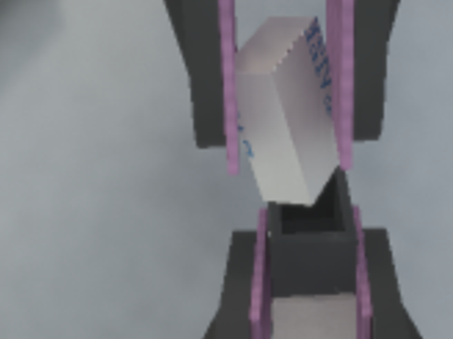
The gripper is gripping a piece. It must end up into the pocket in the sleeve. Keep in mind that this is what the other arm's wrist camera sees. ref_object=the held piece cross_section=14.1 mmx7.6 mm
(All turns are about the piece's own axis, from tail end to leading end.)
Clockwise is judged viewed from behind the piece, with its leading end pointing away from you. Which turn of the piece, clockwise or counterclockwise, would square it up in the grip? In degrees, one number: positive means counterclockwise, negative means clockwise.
29
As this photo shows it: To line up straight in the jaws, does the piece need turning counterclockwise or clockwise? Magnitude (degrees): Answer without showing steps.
counterclockwise, 29°
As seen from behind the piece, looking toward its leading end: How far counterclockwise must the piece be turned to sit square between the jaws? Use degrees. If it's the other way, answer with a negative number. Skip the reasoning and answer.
29
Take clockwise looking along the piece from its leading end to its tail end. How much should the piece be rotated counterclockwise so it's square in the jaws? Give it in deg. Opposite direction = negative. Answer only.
-29
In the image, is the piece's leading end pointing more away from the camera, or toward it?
away
